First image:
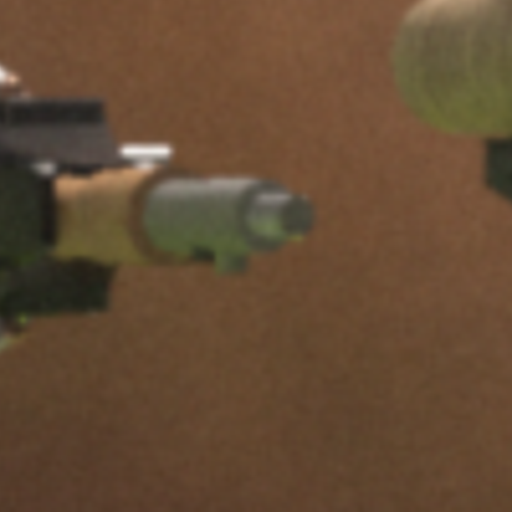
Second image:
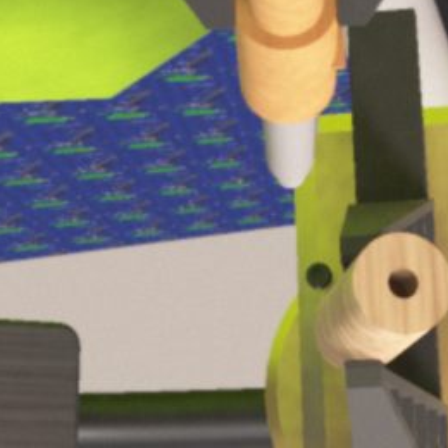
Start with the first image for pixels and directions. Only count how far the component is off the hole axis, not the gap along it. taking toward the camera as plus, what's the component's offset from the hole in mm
+14 mm
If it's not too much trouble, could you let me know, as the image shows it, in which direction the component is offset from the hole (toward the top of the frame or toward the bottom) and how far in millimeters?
Toward the bottom of the frame, 15 mm
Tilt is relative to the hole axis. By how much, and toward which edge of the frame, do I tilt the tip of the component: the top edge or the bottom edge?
4° toward the bottom edge
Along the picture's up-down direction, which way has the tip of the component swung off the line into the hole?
Upward
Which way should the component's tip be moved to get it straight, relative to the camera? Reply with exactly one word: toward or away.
toward
